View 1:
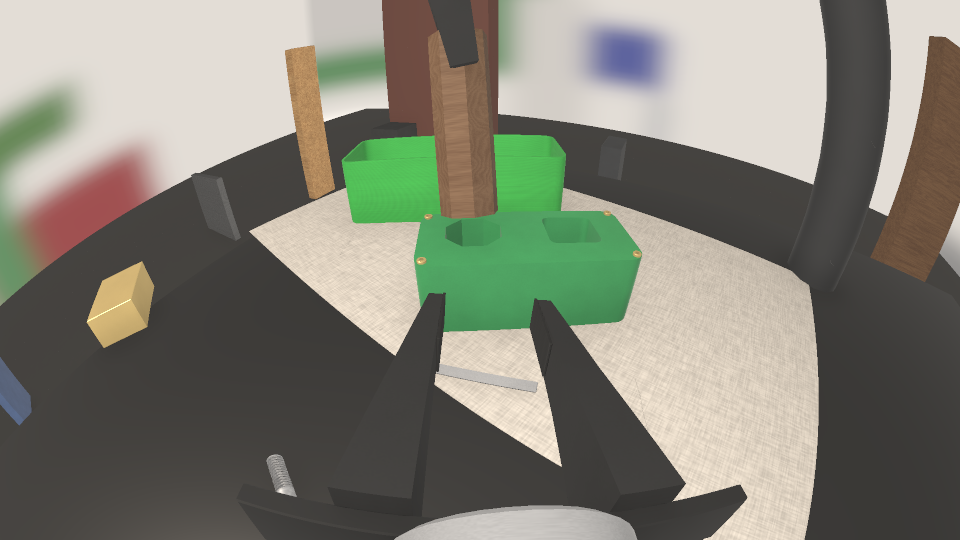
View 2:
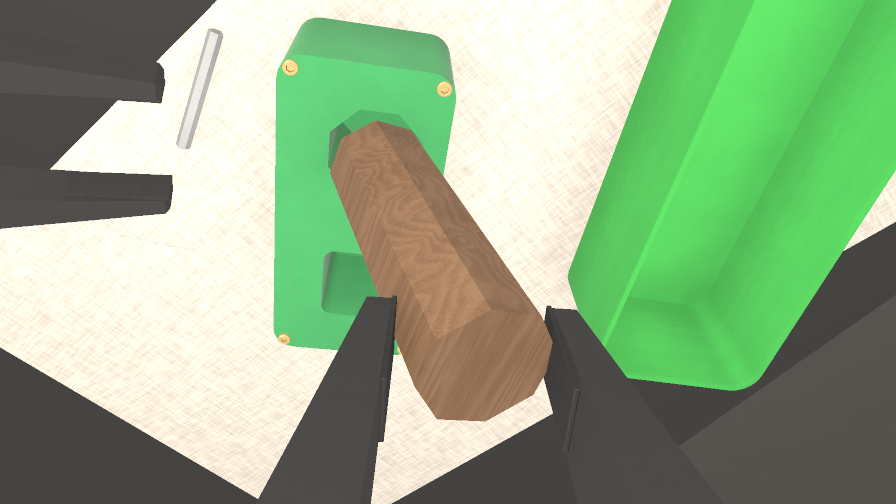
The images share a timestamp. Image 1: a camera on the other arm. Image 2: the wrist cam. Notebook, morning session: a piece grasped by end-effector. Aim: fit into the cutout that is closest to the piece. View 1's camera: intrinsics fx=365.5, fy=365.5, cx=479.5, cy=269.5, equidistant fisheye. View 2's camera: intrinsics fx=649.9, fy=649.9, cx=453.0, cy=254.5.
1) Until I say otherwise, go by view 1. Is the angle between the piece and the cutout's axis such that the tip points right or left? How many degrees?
Right, 3 degrees
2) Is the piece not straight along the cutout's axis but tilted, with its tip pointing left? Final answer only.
No
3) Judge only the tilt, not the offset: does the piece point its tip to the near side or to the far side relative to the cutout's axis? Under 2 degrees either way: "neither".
Near side
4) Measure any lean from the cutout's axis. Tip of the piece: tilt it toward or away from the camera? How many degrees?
Away, 16°
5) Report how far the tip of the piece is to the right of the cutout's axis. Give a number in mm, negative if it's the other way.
-2
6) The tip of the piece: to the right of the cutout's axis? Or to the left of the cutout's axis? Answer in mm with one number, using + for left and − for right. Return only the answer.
2
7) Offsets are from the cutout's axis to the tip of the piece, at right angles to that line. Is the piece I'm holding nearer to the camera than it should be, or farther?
It's farther than it should be.
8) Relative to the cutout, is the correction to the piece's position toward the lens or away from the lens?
Toward the lens
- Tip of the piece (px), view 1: [469, 212]
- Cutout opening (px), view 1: [473, 231]
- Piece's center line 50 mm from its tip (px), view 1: [464, 139]
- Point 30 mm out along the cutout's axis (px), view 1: [472, 191]
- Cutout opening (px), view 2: [375, 155]
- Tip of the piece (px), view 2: [378, 166]
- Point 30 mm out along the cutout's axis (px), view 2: [371, 189]
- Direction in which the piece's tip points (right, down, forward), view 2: [-0.32, -0.54, 0.78]
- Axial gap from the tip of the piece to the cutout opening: 14 mm
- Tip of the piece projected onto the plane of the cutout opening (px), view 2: [380, 151]
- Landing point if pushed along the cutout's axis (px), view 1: [470, 230]
